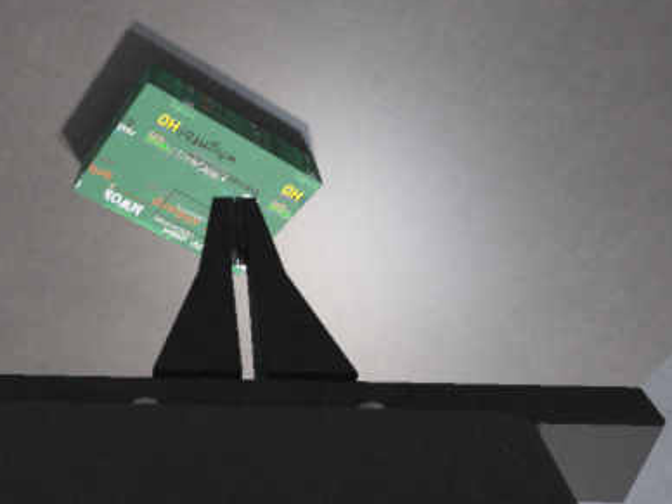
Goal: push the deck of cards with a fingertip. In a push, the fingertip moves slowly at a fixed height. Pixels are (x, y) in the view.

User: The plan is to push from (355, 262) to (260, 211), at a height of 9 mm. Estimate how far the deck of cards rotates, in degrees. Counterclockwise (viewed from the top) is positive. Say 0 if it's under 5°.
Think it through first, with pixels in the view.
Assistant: In the view, it goes mostly left.
The center of mass is at (197, 174).
The push's line passes through the center of mass.
Pushing left, through the center of mass, slides it with almost no turn.
Answer: 0
